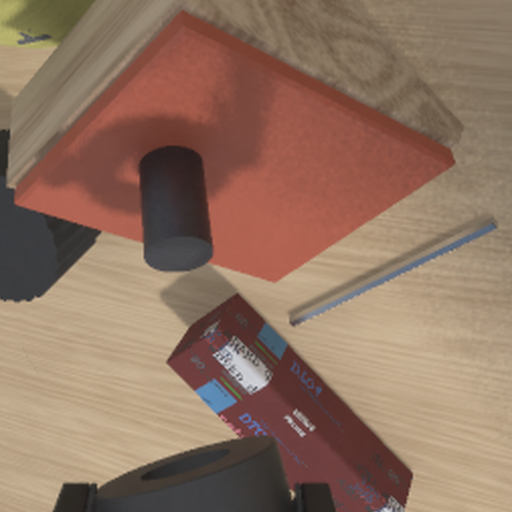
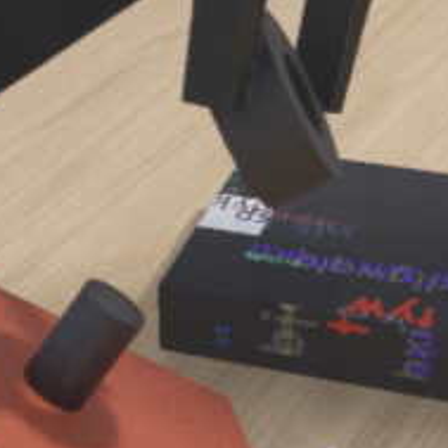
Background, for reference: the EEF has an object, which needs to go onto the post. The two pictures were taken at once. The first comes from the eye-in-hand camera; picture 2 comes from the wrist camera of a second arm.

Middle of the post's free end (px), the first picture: [178, 255]
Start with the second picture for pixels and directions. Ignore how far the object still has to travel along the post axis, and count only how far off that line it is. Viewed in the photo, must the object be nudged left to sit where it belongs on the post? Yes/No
No
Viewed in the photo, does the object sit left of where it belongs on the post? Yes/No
Yes
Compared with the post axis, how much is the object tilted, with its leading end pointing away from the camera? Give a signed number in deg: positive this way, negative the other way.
0
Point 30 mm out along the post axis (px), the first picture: [191, 392]
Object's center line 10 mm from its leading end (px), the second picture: [283, 103]
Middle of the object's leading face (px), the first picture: [185, 464]
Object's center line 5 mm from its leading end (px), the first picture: [192, 493]
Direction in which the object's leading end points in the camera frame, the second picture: [-0.87, 0.36, 0.35]
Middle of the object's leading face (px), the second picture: [236, 128]
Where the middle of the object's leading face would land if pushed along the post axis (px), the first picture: [169, 255]
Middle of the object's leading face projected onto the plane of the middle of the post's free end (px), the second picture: [110, 301]
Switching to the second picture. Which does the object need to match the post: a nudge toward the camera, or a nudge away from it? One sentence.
It needs a nudge away from the camera.
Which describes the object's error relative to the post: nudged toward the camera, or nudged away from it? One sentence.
It's nudged toward the camera.
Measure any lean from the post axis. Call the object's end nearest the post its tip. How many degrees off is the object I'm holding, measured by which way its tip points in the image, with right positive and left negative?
-26°
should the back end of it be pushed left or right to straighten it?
left
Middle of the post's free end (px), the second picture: [115, 302]
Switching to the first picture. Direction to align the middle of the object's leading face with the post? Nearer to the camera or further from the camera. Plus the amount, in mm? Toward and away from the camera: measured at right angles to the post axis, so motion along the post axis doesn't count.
0 mm
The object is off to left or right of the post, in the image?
Left
